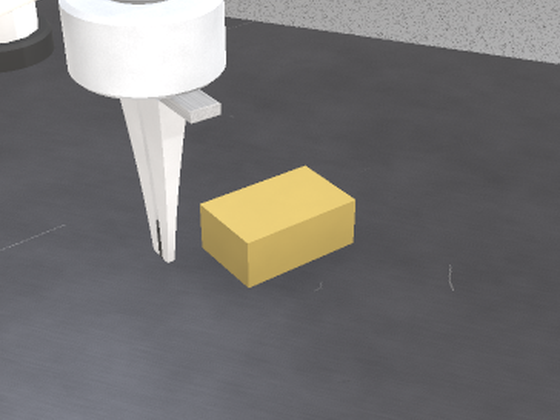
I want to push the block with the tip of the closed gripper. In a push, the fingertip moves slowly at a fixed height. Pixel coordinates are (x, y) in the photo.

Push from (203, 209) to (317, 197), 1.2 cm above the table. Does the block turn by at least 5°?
Yes.
